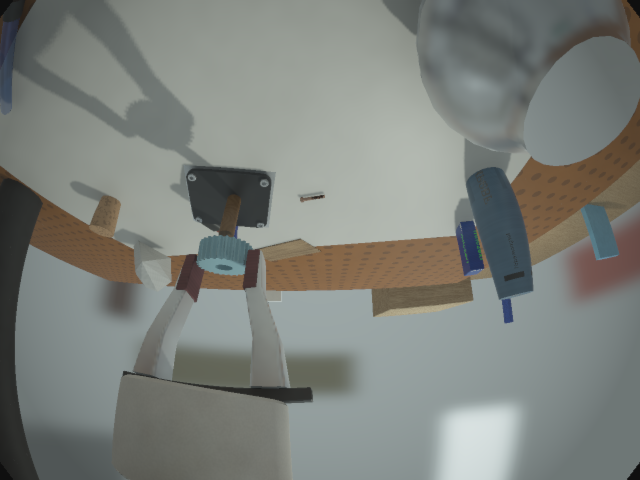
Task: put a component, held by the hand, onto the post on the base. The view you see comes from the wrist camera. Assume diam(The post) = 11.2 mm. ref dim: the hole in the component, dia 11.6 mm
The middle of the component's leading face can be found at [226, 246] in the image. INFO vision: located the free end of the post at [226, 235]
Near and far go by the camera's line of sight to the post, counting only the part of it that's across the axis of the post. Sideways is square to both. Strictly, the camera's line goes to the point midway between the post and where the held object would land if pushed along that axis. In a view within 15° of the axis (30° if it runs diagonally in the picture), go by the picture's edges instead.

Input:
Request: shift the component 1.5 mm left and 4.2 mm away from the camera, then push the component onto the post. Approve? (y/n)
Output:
No. Tilt the component's tail end 3.5 degrees left and 14.5 degrees towards the camera, pivoting on its leading end. Then make that move, and push it straight on.

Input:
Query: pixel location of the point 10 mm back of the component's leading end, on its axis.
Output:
[224, 261]

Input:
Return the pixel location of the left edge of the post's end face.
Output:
[218, 234]

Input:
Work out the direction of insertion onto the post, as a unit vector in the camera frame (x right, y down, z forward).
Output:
[-0.08, -0.78, 0.62]

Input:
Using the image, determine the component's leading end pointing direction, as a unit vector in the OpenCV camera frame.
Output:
[-0.03, -0.91, 0.41]

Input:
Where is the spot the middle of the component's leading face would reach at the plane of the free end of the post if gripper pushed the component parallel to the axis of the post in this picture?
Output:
[229, 232]

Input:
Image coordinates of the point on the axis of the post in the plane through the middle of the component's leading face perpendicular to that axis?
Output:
[223, 249]
